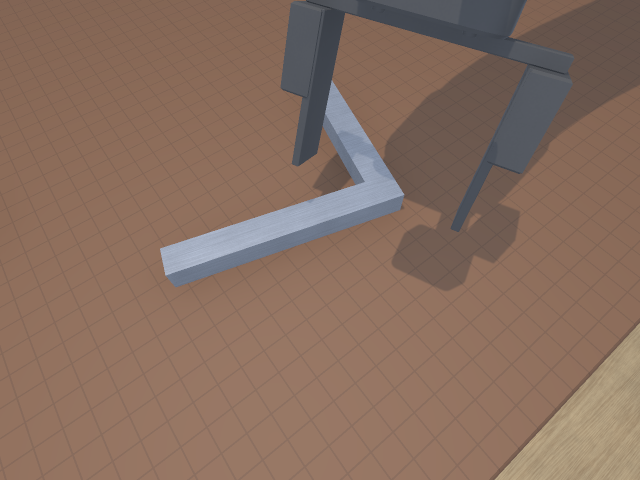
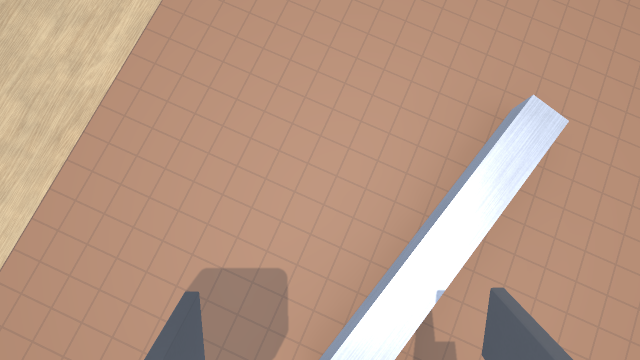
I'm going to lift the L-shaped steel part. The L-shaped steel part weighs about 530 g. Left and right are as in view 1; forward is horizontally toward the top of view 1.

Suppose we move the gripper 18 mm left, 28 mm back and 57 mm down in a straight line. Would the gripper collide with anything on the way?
Yes
